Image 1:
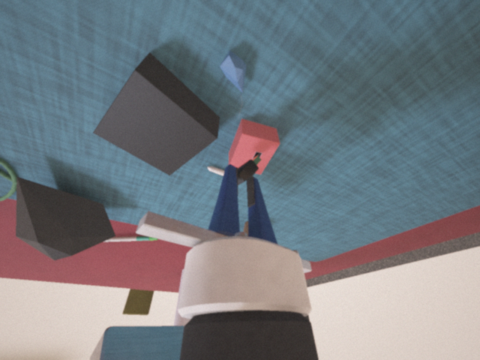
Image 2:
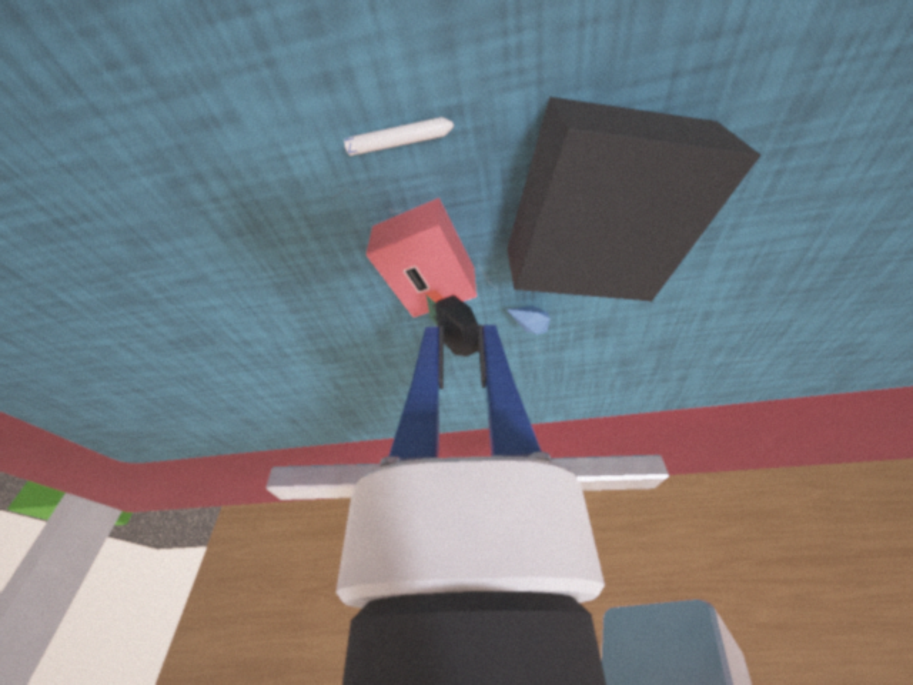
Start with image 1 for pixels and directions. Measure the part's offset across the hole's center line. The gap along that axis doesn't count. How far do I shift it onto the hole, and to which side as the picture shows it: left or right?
1.4 mm to the right

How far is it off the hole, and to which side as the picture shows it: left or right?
1.4 mm to the left

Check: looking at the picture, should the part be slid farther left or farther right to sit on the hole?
Farther right

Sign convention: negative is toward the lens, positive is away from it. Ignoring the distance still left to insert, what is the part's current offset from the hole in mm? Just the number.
-7.2

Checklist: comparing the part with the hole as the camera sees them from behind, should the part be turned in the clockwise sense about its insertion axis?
No

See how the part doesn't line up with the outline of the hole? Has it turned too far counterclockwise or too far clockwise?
clockwise

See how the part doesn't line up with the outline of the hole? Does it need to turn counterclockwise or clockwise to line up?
counterclockwise

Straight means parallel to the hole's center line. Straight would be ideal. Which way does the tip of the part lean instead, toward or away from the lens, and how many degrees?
Away from the lens, 16°

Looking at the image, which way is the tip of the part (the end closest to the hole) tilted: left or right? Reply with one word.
right
